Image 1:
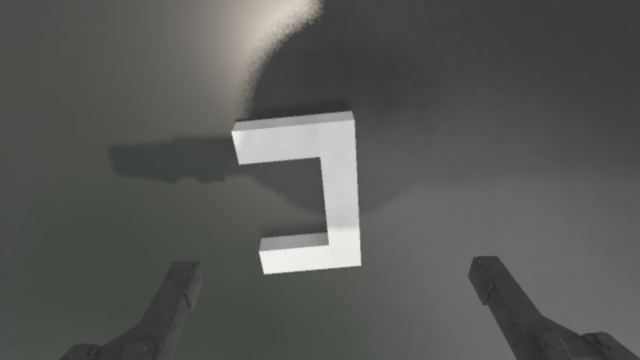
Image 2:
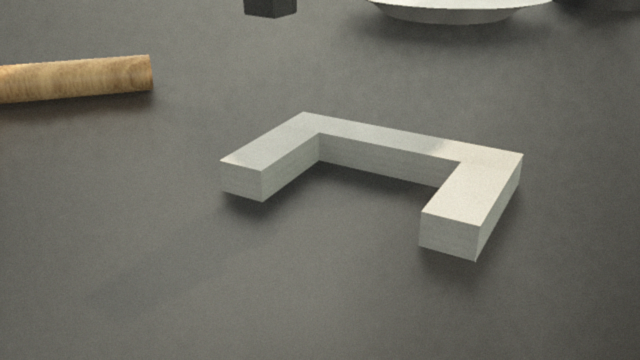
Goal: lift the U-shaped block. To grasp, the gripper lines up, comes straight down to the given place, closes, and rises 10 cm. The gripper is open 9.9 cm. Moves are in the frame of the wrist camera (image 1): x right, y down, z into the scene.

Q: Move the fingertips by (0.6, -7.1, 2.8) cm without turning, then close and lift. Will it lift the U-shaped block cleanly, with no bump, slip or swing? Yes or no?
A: No
